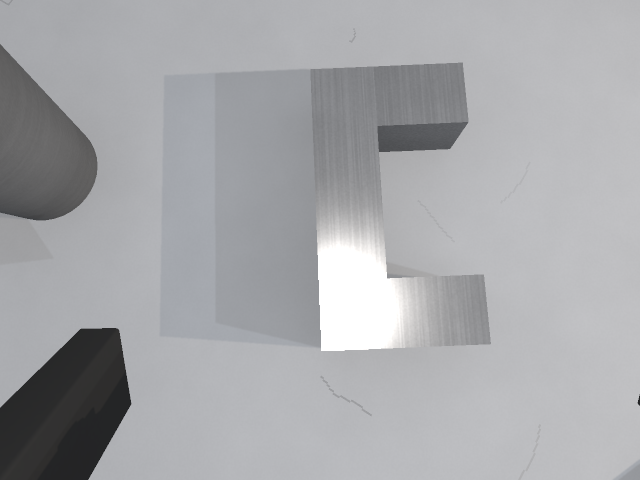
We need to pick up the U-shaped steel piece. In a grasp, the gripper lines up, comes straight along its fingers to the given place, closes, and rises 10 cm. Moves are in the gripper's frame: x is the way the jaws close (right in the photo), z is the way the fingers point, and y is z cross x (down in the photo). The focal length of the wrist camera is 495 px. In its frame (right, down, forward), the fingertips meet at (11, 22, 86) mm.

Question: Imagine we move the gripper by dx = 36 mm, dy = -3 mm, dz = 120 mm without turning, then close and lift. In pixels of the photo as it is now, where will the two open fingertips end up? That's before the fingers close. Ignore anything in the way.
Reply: (328, 185) and (554, 184)

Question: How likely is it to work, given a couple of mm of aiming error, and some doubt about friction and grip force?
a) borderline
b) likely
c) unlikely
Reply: c
